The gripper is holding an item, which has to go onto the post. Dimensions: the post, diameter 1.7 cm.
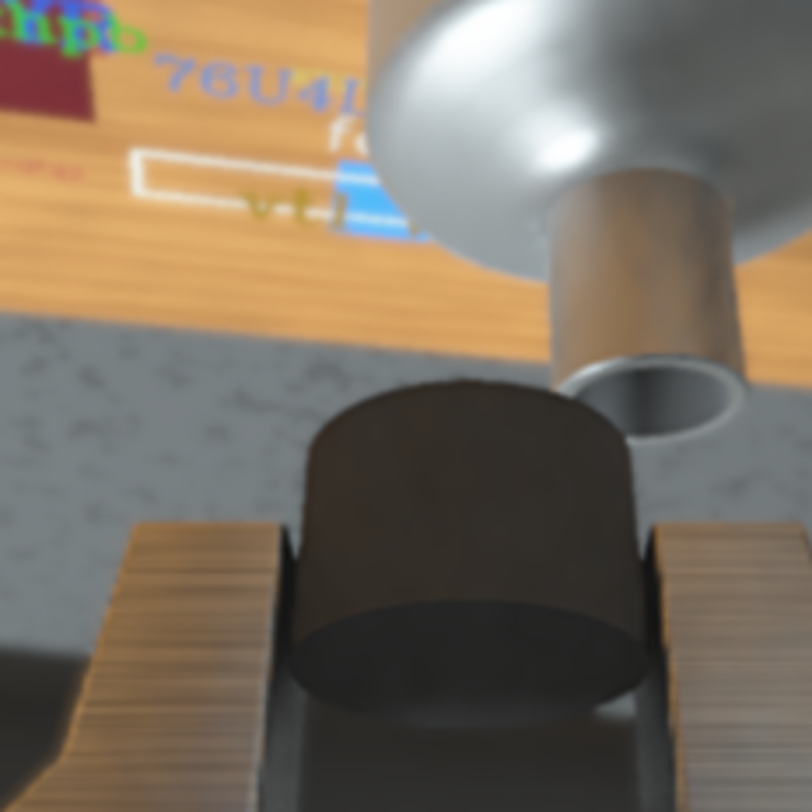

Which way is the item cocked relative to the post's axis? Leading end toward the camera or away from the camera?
Away
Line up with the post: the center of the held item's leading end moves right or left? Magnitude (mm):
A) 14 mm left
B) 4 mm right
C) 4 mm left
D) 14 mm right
D
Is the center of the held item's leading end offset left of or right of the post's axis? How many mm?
Left, 14 mm
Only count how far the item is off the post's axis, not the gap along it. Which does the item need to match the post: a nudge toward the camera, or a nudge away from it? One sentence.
It needs a nudge away from the camera.
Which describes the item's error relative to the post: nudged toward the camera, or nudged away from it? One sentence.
It's nudged toward the camera.
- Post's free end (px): x=650, y=404
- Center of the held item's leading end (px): x=469, y=466
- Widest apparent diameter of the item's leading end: 327 px
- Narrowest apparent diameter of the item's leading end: 162 px
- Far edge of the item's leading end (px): x=482, y=538
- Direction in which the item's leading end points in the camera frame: [0.00, -0.84, 0.54]
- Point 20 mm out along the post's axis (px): x=667, y=629
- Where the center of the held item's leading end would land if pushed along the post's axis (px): x=468, y=306
